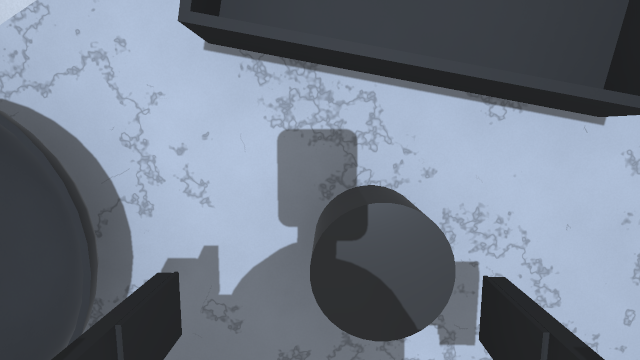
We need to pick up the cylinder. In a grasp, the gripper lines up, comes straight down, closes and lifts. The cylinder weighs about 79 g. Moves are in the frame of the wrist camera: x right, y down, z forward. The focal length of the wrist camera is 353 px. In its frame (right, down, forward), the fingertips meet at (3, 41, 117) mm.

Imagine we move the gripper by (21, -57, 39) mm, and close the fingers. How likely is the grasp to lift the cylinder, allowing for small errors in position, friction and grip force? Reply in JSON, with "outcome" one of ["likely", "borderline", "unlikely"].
{"outcome": "unlikely"}

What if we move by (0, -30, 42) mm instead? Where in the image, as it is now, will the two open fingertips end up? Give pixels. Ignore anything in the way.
(217, 204) and (437, 205)

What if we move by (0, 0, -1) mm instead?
(177, 304) and (480, 308)

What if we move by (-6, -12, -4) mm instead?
(155, 271) and (466, 275)

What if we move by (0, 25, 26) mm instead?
(205, 342) and (451, 347)
